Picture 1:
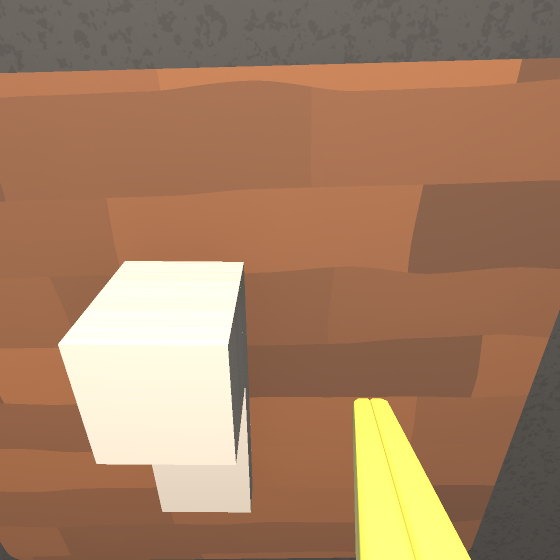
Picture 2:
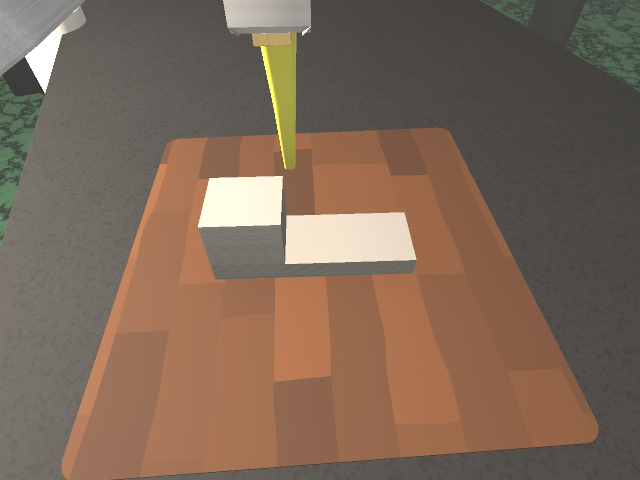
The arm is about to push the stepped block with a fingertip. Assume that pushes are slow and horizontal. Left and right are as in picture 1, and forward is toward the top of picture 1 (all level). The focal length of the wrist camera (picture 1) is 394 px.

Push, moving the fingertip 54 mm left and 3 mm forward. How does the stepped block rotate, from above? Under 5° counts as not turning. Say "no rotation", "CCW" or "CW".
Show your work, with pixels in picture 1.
The push goes from (369, 404) to (216, 397).
In picture 1, it goes mostly left.
The center of mass is at (186, 390). Projected to the push's height, it's at (185, 395).
The push's line passes through the center of mass.
Pushing left, through the center of mass, slides it with almost no turn.
Answer: no rotation

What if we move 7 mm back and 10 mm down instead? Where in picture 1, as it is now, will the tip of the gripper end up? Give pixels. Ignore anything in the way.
(361, 398)

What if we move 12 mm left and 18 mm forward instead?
(337, 365)

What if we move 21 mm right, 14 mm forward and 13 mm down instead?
(423, 350)

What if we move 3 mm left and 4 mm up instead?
(362, 414)

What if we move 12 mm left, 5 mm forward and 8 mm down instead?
(332, 376)
